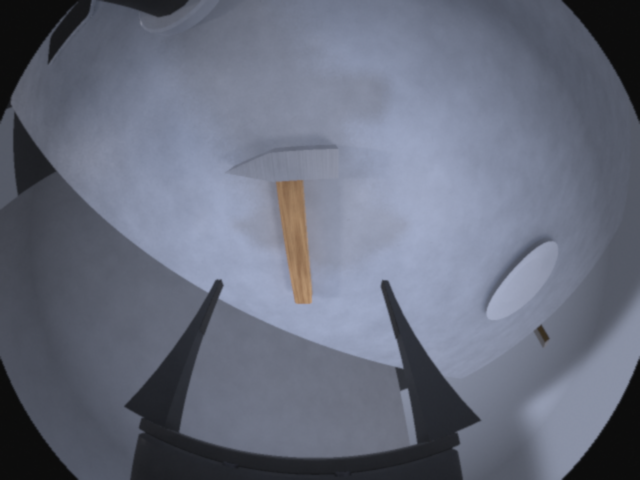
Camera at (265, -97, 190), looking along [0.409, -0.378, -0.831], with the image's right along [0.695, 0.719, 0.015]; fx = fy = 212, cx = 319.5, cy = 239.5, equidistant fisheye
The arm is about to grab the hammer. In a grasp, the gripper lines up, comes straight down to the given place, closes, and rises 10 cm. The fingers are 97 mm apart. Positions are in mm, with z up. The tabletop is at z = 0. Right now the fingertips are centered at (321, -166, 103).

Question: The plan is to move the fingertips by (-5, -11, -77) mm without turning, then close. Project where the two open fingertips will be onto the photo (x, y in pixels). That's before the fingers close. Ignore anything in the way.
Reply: (241, 225) and (347, 224)

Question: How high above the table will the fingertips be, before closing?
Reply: 26 mm

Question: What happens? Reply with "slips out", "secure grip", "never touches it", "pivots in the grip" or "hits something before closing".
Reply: never touches it

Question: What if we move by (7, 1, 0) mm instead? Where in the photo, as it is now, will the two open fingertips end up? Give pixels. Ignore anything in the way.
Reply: (233, 287) and (388, 287)

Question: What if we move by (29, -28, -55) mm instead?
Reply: (254, 271) and (359, 271)

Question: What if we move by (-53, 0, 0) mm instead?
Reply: (155, 231) and (319, 228)

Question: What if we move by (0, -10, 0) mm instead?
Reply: (215, 289) and (367, 291)

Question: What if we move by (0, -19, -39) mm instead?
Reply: (227, 259) and (349, 259)

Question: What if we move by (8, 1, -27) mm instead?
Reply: (244, 260) and (379, 259)

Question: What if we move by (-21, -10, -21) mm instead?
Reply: (202, 251) and (342, 251)

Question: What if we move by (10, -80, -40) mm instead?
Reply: (208, 296) and (304, 300)
